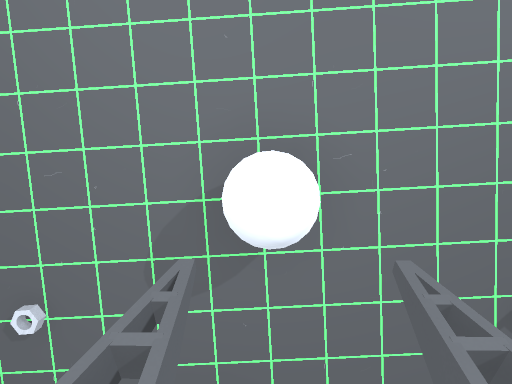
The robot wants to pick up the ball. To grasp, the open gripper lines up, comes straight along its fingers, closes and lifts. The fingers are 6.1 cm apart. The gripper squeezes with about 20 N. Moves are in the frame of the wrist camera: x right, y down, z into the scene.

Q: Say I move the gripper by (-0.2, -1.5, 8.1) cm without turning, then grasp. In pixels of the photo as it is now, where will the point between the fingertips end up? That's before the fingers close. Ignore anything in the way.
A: (273, 205)

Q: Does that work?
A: Yes.

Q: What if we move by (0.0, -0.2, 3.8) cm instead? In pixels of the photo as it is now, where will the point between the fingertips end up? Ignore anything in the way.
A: (283, 239)

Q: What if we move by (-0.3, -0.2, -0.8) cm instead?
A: (286, 265)

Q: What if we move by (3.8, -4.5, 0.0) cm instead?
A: (416, 120)

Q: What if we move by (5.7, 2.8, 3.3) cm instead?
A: (426, 315)

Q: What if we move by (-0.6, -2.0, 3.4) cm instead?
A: (270, 199)

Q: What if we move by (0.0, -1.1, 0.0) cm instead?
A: (294, 229)

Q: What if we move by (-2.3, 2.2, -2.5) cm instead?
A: (206, 382)
